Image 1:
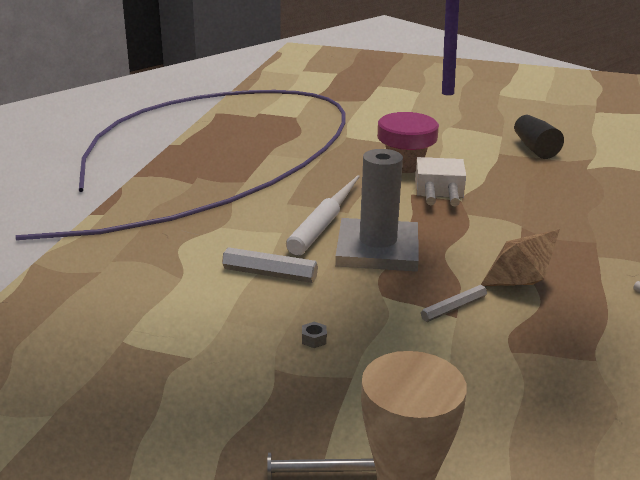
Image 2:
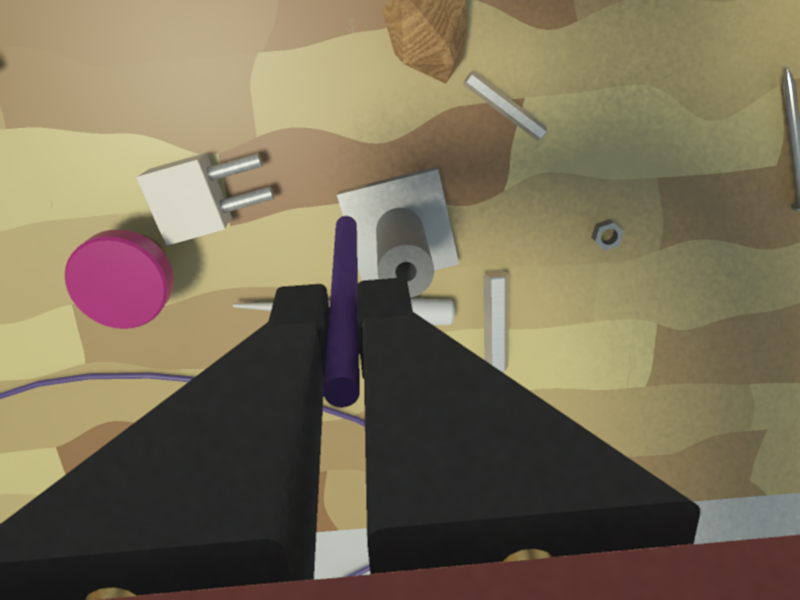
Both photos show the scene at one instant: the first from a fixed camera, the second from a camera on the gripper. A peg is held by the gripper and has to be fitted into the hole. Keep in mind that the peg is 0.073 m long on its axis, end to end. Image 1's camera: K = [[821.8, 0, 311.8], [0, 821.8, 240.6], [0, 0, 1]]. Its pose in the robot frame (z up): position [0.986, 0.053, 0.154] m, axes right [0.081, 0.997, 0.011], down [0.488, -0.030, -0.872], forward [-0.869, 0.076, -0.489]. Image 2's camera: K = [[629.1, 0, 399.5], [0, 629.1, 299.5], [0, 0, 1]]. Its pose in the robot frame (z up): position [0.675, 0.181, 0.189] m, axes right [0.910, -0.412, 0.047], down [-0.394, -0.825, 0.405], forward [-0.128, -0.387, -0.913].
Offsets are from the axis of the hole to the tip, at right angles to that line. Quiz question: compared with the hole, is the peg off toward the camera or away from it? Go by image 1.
Away from it

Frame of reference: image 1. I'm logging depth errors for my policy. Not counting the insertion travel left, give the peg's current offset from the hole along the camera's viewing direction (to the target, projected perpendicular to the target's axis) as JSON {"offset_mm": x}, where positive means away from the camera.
{"offset_mm": 12}

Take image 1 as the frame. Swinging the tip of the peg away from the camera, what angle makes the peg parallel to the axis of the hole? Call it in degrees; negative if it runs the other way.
-1

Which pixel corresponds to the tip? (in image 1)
(448, 93)

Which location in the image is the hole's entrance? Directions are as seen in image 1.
(383, 156)

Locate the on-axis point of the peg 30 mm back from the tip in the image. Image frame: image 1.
(451, 24)

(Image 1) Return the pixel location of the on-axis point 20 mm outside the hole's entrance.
(385, 113)

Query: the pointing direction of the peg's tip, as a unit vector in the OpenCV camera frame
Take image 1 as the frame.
[0.03, 0.87, 0.49]

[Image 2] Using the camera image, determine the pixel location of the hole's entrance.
(405, 271)

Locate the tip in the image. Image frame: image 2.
(346, 225)

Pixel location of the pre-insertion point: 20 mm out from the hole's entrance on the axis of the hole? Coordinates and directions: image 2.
(409, 298)

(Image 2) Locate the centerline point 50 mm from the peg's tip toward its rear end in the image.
(343, 319)

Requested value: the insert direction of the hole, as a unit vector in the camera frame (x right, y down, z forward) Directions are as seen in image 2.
[-0.05, -0.41, 0.91]

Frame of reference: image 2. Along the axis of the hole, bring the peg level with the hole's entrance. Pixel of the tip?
(349, 198)

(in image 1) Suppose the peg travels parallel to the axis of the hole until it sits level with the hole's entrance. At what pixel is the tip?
(442, 150)
